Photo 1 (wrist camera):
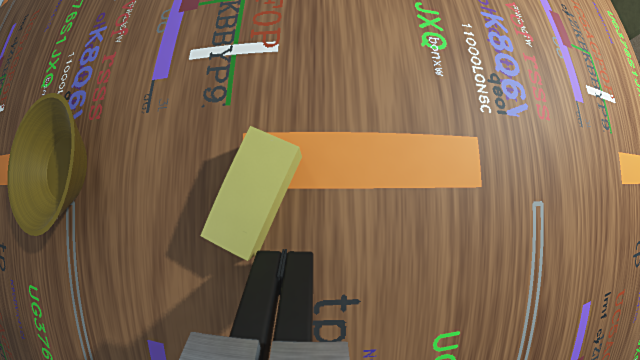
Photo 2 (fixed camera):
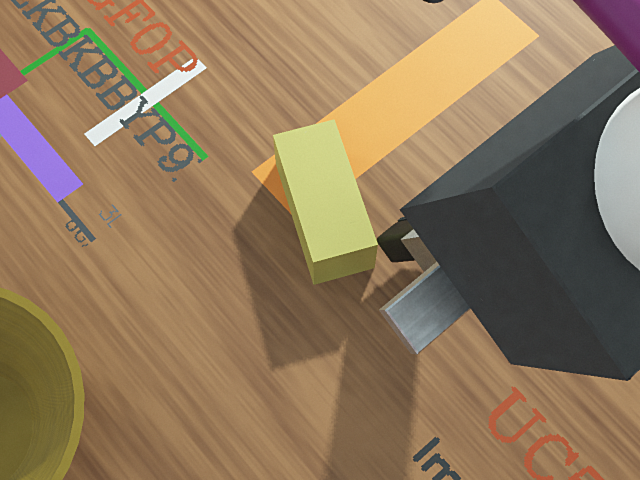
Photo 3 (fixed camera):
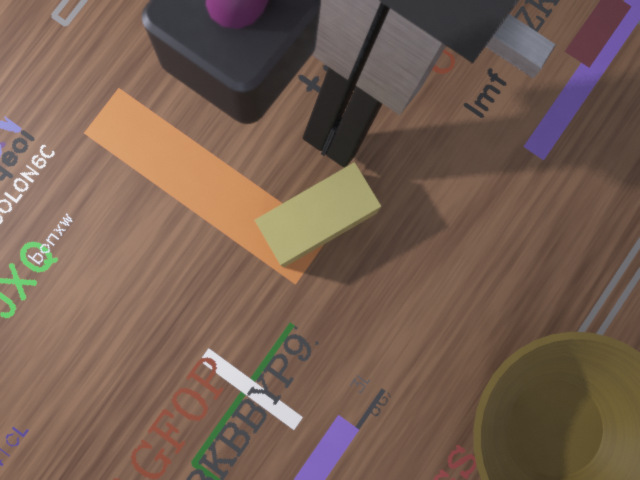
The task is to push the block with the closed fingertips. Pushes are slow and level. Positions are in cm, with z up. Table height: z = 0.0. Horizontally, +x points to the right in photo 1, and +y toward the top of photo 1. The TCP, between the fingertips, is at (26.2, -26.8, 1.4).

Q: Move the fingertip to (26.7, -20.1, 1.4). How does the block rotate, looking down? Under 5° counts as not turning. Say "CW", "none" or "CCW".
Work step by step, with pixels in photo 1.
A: The push goes from (285, 259) to (296, 127).
In photo 1, it goes mostly up.
The center of mass is at (253, 193).
The push's line passes right of the center of mass.
Pushing up, right of the center of mass, turns it counterclockwise.
Answer: CCW
